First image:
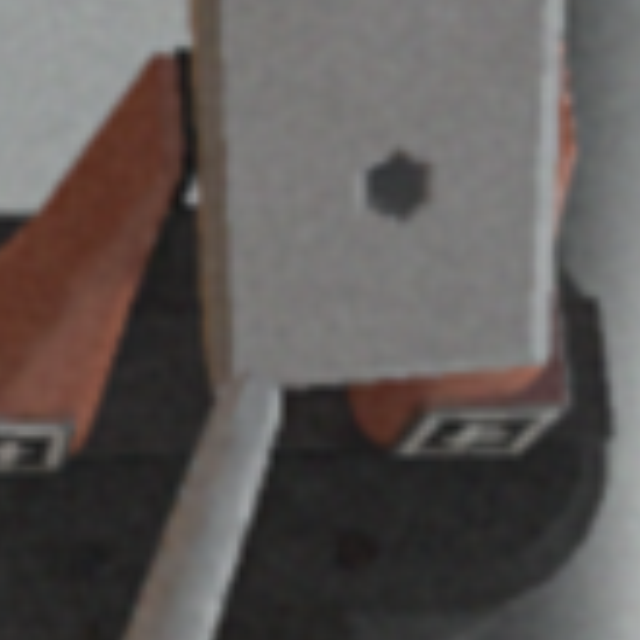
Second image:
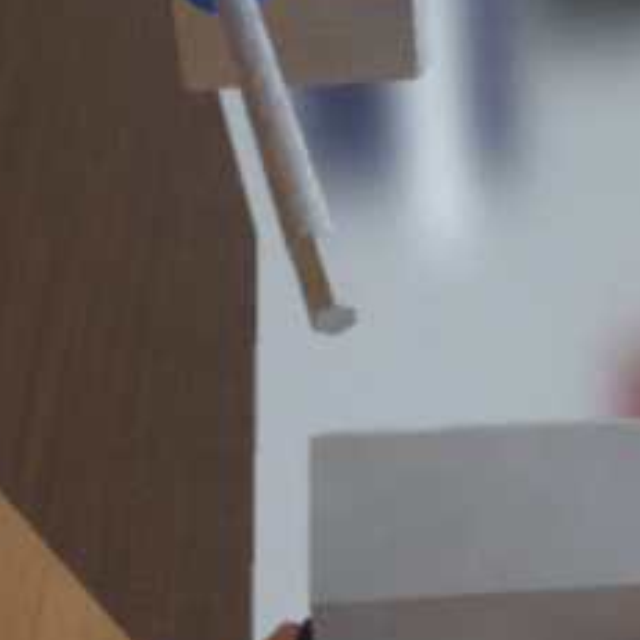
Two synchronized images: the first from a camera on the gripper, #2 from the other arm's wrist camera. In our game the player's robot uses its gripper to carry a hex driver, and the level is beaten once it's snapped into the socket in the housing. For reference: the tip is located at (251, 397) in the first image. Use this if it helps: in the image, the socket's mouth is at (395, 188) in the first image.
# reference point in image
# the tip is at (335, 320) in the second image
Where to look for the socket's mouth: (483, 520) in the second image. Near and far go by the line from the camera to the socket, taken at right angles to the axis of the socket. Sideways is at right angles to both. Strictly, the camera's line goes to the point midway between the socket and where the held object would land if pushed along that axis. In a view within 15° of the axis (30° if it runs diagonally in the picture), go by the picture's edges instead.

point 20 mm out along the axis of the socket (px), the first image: (433, 262)
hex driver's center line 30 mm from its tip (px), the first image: (192, 569)
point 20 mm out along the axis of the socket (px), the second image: (462, 361)
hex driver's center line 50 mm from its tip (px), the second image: (245, 34)
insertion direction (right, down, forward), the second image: [0.10, 0.78, -0.61]
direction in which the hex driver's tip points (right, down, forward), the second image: [0.31, 0.77, -0.57]
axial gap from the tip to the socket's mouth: 16.6 mm
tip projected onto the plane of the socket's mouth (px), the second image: (339, 463)
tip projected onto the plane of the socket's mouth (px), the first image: (236, 327)
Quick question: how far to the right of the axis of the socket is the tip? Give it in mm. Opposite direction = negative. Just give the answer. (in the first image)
-16.1
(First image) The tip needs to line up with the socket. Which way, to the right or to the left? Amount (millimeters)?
right, 16.1 mm
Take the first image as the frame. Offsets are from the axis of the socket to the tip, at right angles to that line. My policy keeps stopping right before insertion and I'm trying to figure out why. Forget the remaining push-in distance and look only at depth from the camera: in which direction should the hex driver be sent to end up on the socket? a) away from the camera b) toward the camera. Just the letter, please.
b
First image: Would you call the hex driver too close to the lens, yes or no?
No
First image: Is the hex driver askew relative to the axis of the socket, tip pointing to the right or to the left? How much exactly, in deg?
right, 12 degrees
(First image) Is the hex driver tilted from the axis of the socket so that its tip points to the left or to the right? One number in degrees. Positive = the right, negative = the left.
12
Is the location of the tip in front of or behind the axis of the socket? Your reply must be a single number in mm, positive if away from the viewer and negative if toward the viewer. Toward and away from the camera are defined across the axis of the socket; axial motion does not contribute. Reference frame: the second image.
-12.1
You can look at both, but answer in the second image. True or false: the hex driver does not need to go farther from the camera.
False
